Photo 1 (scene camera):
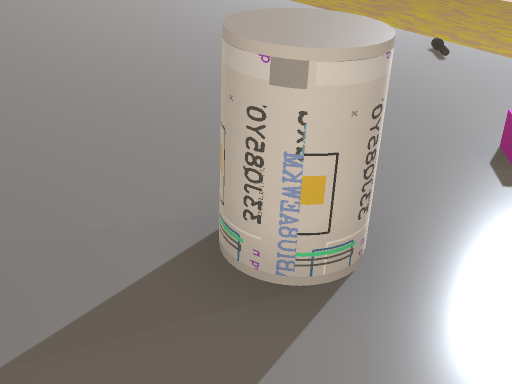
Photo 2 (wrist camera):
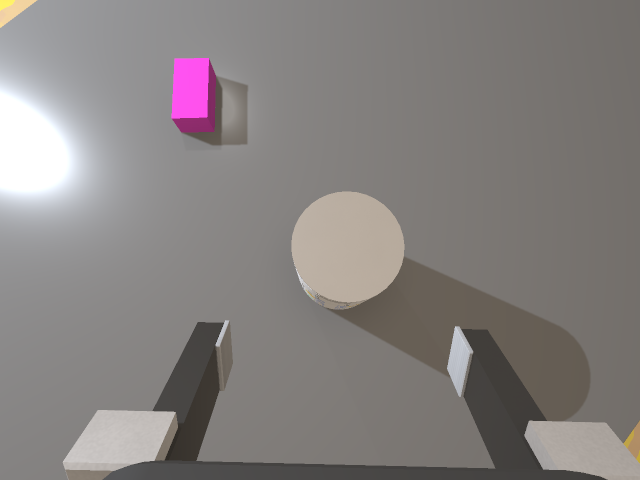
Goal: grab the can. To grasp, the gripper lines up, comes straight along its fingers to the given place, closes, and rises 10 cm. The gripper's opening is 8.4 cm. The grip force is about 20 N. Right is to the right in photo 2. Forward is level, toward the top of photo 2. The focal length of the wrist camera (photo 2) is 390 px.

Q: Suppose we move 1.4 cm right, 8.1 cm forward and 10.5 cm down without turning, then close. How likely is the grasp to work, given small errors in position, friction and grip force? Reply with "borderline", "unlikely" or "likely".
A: likely

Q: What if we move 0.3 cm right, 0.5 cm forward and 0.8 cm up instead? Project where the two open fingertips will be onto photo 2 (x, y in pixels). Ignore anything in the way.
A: (236, 329) and (465, 335)

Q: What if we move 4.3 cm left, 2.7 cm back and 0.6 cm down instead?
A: (117, 413) and (338, 419)
